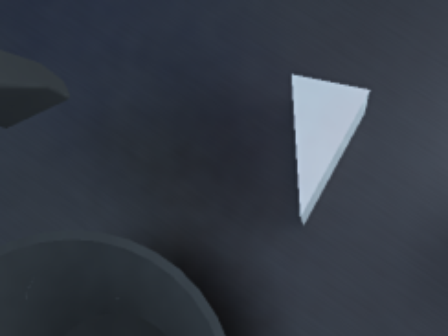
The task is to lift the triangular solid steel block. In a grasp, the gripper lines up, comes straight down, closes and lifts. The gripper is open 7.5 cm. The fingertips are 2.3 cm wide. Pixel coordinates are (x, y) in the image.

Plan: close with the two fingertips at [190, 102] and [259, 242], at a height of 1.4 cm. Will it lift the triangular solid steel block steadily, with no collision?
No
